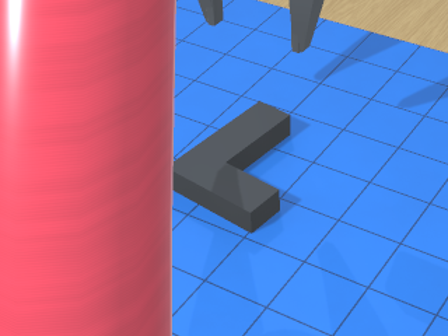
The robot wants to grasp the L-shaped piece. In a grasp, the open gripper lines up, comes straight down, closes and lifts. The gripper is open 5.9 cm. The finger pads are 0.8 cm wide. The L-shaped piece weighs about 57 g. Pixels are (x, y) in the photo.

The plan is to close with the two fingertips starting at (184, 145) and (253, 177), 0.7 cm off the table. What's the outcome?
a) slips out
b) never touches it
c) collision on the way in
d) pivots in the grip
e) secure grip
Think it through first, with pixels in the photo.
Way in: clear.
The fingers overlap it by 1.0 cm from their tips.
Width at the pads: 2.7 cm
Once gripped, the pads press on it head-on.
Weight: about 57 g
Center of mass: (232, 164), 1.1 cm horizontally from the middle of where it's gripped
The pads can hold that.
Answer: e
